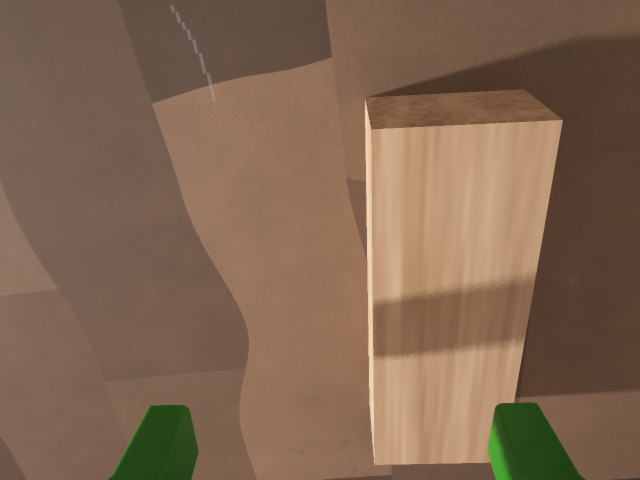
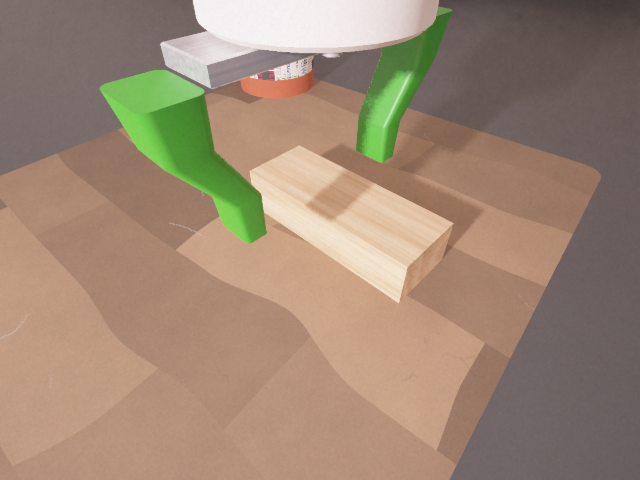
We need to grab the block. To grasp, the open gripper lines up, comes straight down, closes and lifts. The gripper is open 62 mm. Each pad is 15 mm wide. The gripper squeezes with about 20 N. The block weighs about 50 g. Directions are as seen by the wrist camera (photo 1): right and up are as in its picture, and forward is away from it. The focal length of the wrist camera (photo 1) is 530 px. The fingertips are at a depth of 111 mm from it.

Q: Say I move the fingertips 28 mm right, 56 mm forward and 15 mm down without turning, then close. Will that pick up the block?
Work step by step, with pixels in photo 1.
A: Open fingertips: (323, 415) and (521, 414)
Their height above the table: 5 mm
Way in: clear.
The fingers overlap it by 18 mm from their tips.
Width at the pads: 35 mm
Once gripped, the pads press on it head-on.
Weight: about 50 g
Center of mass: (441, 298), 48 mm horizontally from the middle of where it's gripped
The pads can hold that.
Answer: Yes.
